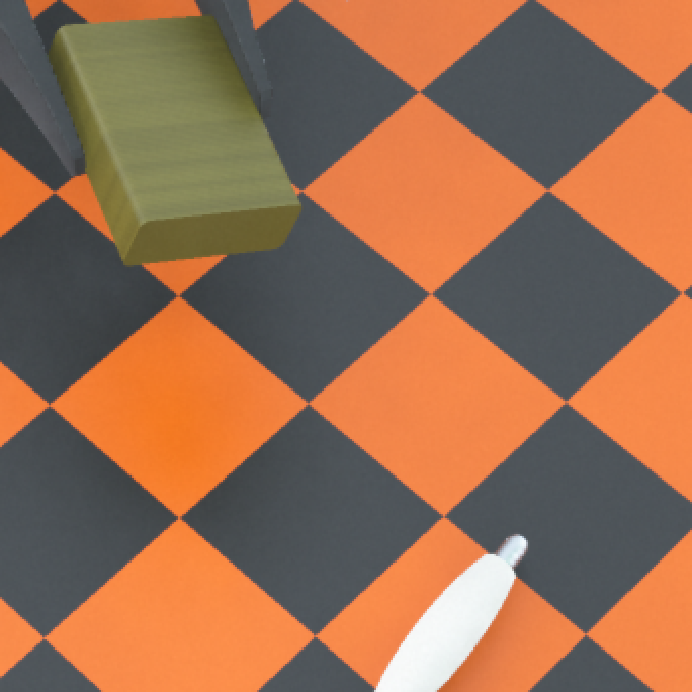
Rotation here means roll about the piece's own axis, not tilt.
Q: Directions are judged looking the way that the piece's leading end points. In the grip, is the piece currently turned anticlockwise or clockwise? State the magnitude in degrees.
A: anticlockwise, 18 deg
